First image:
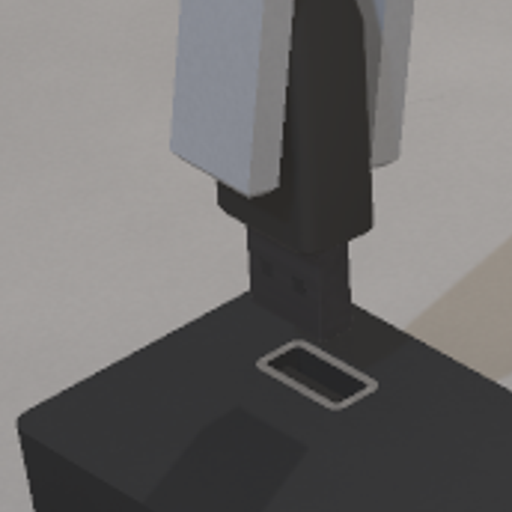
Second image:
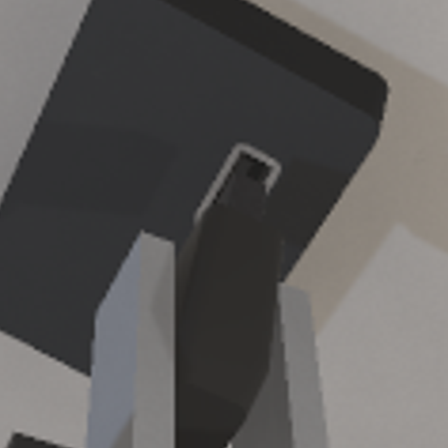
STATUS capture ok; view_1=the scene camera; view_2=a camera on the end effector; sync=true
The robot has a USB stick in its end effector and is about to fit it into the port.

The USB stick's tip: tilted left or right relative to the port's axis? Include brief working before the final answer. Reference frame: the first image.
Tip at (301, 316)
20 mm back along its center line: (292, 152)
If it were straight, that would be at (276, 159)
The difference has a component of 16.4 px right
At about 9.55 px/mm, that's 16.4 / 9.55 = 1.7 mm
Its rear end leans asin(1.7 / 20) = 5° that way, so its tip points left
=> left

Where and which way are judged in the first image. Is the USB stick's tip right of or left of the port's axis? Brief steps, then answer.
Tip at (301, 316), port at (317, 374)
Gap along the axis ≈ 7.2 mm
Pushed straight in, it lands at (310, 370)
Its miss has a component of 5.9 px left
Scale that way ≈ 9.28 px/mm
Offset = 5.9 / 9.28 = 0.6 mm
=> left

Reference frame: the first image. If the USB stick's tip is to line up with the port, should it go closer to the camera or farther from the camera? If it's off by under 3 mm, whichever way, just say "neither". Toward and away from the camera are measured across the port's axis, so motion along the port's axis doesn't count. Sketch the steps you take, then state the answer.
The first image: tip at (301, 316), port at (317, 374)
The second image: tip at (230, 213), port at (236, 194)
Let g be the gap along the axis, d the offset away from the first image's camera, and s the offset to the right in the first image
s ≈ -0.6 mm
In the first image it looks 6.6 mm out along the axis: 0.83 g + 0.56 d = 6.6
In the second image it looks 2.5 mm out along the axis: 0.49 g - 0.65 d + 0.59 s = 2.5
Solving: g = 7.2 mm, d = 1.1 mm
=> neither

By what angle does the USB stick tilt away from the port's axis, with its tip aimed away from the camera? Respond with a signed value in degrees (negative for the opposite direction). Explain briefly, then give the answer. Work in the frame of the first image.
If it were straight, the USB stick would be seen about 57° from end-on
It's seen about 60° from end-on
Its rear end leans 60 - 57 = 3° farther from the camera, so its tip points closer to the camera
=> -3
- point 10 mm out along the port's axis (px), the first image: (305, 298)
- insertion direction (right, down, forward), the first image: [0.00, 0.78, 0.62]
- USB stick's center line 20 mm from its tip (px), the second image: (213, 303)
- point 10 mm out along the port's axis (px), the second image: (221, 230)
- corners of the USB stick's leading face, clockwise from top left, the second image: (235, 169), (268, 184), (225, 255), (194, 240)
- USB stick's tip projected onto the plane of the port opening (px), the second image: (240, 187)
